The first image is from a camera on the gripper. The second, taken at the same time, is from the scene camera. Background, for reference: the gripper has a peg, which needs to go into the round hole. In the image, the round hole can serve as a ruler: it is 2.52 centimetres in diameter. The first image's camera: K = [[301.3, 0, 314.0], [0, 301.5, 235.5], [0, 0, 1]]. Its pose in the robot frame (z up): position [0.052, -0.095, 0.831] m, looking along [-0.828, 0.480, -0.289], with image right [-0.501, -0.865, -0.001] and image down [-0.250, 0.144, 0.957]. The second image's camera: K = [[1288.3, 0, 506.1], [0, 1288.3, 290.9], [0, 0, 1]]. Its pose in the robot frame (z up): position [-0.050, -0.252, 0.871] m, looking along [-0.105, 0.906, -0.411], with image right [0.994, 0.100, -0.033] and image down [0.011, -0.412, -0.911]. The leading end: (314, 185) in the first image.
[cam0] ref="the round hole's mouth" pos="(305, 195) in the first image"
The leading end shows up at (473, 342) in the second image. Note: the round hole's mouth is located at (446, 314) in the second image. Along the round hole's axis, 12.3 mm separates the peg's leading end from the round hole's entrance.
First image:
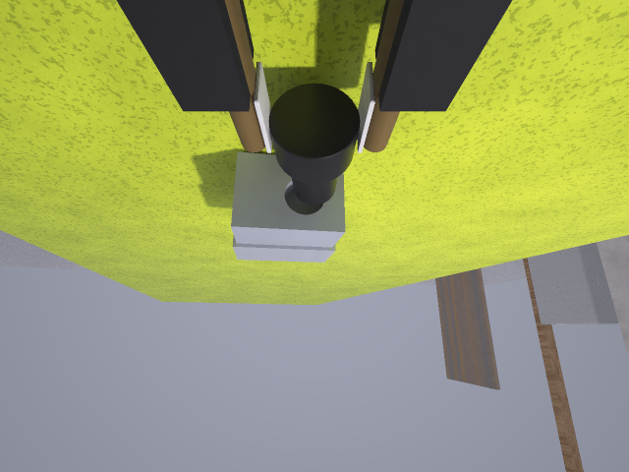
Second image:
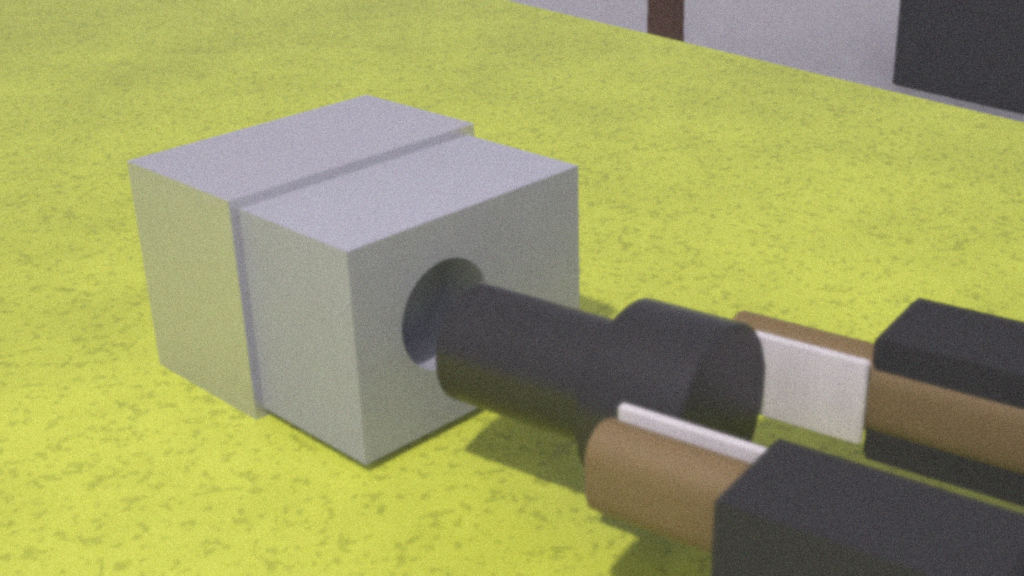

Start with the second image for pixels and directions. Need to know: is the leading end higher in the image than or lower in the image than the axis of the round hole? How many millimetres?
Lower, 3.2 mm
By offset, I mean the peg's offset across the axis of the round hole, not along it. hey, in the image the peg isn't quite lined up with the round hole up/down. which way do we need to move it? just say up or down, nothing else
up
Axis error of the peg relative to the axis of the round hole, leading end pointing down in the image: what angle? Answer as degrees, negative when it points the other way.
5
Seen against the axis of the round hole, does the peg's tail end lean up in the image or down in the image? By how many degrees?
Up, 5°
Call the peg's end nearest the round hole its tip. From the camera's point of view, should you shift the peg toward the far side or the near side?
The far side
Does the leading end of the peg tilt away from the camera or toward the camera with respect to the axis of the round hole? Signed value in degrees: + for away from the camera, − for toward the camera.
-8
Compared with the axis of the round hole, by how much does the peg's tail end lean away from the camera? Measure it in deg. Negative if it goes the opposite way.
8
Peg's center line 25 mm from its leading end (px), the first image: (314, 162)
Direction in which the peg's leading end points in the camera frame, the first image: [0.00, 0.30, 0.95]
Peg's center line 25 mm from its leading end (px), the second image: (574, 373)
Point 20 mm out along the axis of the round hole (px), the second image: (512, 341)
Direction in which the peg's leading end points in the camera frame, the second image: [-0.81, -0.22, 0.54]
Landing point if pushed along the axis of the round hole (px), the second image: (433, 325)
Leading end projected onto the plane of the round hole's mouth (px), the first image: (311, 194)
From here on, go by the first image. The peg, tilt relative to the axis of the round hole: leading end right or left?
Right
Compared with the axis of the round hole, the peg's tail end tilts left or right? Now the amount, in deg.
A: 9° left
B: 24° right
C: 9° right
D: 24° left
A
